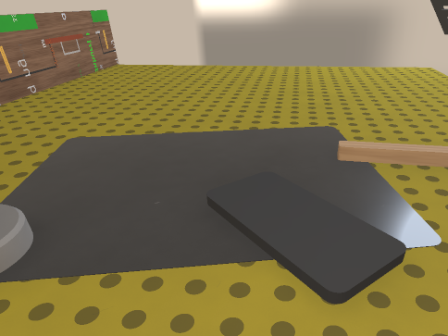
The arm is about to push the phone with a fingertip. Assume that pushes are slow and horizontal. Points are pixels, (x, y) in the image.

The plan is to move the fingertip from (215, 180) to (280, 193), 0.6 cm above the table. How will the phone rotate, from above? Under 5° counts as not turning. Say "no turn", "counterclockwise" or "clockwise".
clockwise
